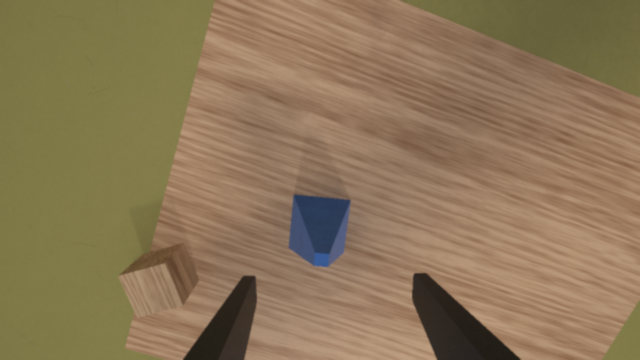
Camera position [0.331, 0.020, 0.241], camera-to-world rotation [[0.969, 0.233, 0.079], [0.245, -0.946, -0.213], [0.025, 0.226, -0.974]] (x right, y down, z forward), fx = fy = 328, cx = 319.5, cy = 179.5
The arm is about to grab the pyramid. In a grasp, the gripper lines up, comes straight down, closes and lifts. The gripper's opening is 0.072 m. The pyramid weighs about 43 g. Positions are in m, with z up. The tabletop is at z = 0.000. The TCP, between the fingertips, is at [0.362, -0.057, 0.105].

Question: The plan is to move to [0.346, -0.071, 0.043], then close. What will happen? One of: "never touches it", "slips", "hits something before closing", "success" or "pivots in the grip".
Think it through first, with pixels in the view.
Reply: Open fingertips: [244, 250] and [355, 248]
Their height above the table: 0.043 m
Way in: clear.
The fingers overlap it by 0.017 m from their tips.
Width at the pads: 0.018 m
Once gripped, the pads press on it about 15° from head-on.
Weight: about 43 g
Center of mass: [319, 233], 0.001 m horizontally from the middle of where it's gripped
The pads can hold that.
Answer: success
